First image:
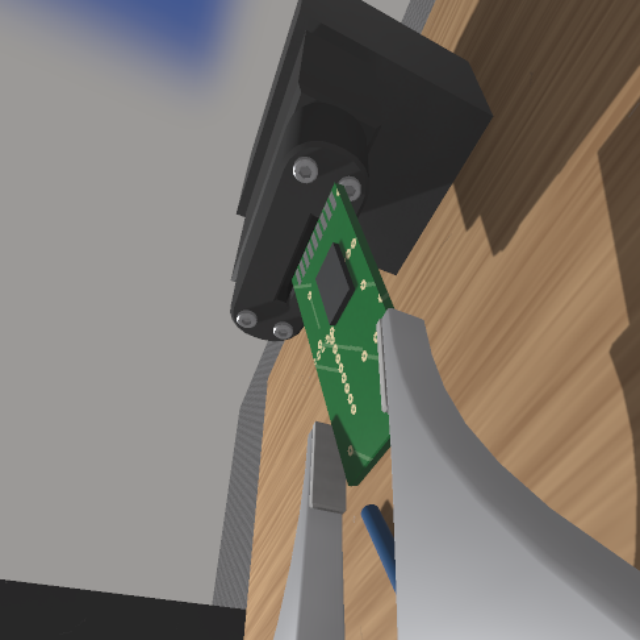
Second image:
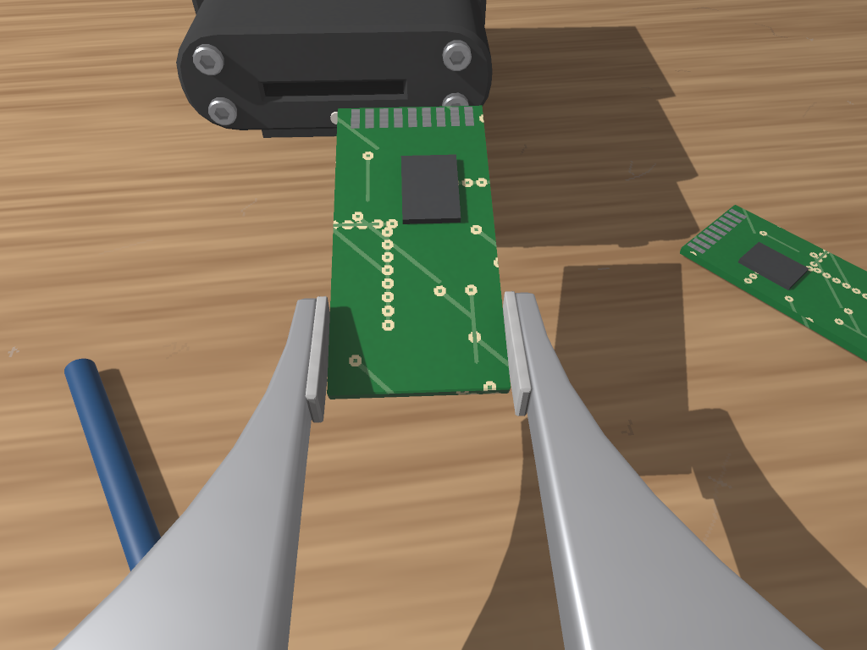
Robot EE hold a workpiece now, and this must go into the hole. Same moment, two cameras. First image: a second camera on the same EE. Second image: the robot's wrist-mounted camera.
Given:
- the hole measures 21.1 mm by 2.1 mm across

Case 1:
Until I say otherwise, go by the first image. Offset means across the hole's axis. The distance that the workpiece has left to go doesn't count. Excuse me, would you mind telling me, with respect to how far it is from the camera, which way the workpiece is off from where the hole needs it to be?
Too near the camera

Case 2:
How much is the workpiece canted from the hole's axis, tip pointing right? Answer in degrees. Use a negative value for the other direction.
-14

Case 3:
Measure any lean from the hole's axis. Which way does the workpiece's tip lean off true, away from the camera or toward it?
Toward

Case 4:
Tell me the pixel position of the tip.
(315, 235)

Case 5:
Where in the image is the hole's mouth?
(298, 263)

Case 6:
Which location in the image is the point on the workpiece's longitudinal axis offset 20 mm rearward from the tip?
(343, 318)

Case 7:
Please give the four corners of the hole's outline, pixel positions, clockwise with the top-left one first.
(312, 217), (323, 221), (285, 304), (276, 301)

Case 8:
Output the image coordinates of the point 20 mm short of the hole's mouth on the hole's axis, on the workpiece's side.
(291, 332)

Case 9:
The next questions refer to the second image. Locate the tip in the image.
(410, 110)

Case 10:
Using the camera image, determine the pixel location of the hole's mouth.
(333, 90)

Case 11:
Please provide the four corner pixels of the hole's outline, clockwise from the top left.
(262, 85), (403, 82), (403, 95), (265, 98)

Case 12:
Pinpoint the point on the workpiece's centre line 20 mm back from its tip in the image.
(413, 225)

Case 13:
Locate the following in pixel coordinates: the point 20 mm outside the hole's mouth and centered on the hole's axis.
(323, 168)

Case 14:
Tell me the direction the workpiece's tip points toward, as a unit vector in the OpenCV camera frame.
[-0.04, -0.90, 0.44]

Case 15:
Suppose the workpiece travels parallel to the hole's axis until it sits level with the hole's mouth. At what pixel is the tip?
(409, 86)

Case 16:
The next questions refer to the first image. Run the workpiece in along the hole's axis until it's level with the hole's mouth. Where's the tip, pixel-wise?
(317, 213)

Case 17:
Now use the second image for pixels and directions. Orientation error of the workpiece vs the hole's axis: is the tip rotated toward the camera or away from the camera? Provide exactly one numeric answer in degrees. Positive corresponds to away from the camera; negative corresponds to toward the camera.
-15
